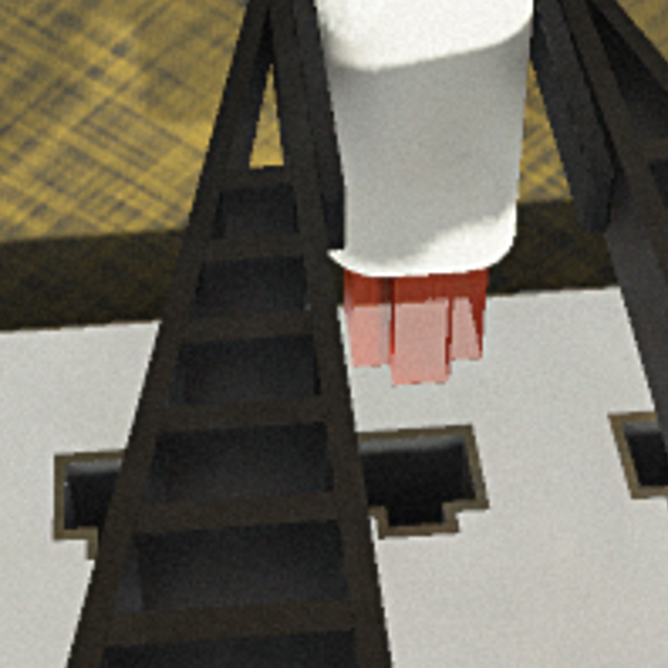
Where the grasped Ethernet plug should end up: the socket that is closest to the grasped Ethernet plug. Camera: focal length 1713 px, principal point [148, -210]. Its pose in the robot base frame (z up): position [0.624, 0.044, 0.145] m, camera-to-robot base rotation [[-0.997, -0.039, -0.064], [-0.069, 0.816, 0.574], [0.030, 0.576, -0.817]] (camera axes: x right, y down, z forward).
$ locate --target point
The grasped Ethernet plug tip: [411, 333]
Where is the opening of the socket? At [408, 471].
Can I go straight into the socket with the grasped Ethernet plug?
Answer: Yes. It's lined up and straight, so slide it straight in.

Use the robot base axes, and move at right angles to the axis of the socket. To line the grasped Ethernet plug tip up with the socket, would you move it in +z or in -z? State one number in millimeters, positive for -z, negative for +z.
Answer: 0.1

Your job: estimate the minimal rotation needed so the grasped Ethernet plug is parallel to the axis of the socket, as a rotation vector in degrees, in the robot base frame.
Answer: [0, 0, 1]

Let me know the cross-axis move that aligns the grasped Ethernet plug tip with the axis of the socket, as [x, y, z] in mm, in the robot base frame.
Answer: [0.1, 0.0, -0.1]

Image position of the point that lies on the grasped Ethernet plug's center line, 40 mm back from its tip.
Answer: [421, 12]

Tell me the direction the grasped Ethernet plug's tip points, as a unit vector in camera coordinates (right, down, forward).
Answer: [0.07, 0.81, 0.58]

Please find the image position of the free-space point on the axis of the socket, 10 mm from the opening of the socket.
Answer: [409, 410]

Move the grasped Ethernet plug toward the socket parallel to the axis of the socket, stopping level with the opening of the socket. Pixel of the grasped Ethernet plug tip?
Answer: [409, 472]
